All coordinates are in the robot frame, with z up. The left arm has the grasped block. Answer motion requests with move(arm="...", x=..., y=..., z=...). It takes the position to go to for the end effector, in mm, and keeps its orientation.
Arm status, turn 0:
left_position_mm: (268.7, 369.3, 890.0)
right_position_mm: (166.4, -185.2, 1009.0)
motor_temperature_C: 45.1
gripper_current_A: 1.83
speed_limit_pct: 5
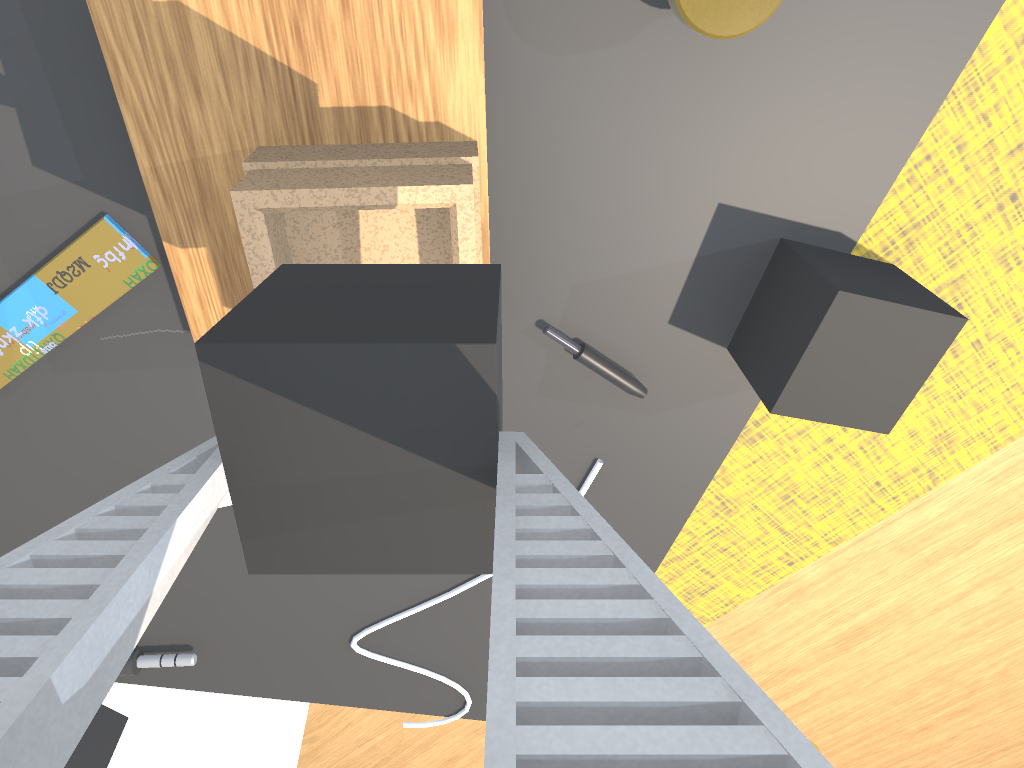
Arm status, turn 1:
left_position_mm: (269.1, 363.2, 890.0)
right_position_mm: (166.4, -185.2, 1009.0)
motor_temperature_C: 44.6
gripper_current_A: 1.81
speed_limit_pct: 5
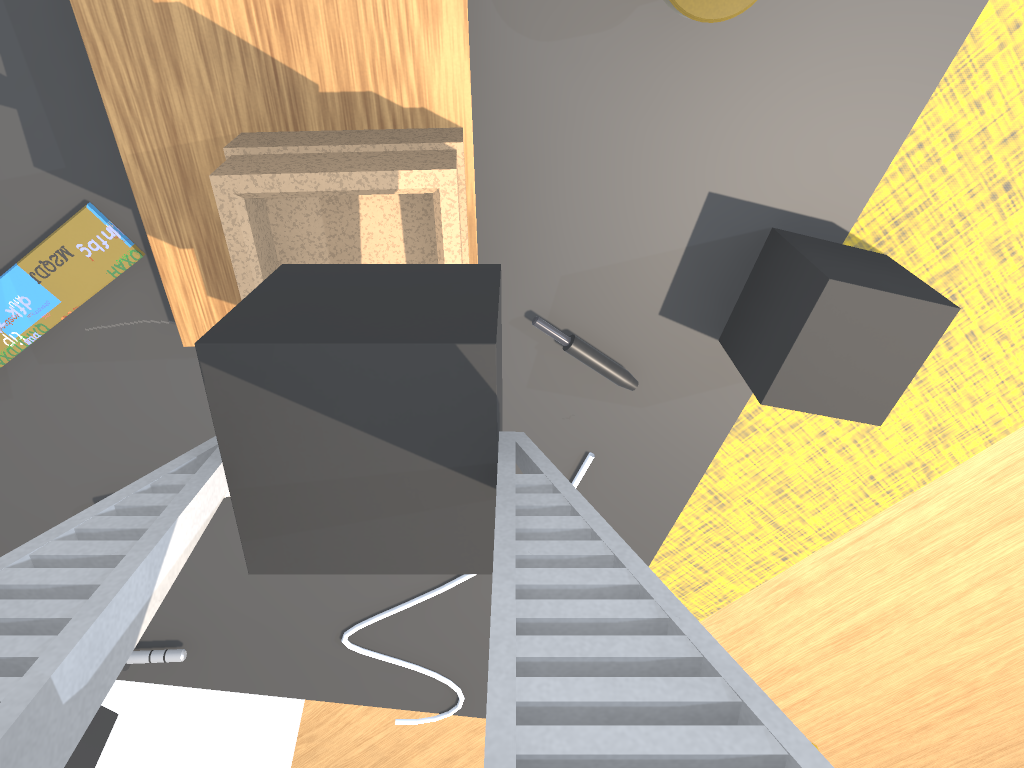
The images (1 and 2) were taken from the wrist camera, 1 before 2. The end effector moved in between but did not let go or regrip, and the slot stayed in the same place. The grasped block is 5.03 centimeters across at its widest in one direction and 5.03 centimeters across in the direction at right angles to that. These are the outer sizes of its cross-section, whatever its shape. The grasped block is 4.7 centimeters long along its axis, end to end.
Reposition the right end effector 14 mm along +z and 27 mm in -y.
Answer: move(arm="right", x=166.4, y=-212.2, z=1023.0)
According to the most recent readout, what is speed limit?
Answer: 5%
